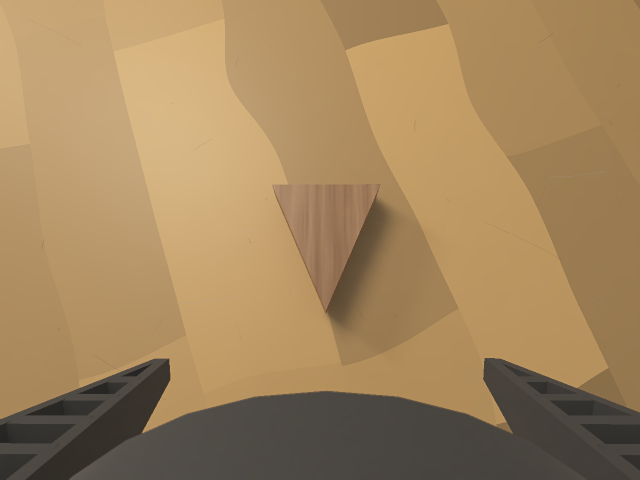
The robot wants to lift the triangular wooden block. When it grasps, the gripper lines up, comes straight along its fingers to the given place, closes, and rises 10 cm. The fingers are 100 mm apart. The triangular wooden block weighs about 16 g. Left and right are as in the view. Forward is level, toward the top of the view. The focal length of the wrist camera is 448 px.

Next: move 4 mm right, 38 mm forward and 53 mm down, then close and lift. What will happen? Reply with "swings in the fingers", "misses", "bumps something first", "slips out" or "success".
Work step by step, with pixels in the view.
Open fingertips: (225, 279) and (445, 278)
Their height above the table: 11 mm
Way in: clear.
The fingers overlap it by 9 mm from their tips.
Width at the pads: 14 mm
Once gripped, the pads press on it about 25° from head-on.
Weight: about 16 g
Center of mass: (325, 229)
The pads can hold that.
Answer: success
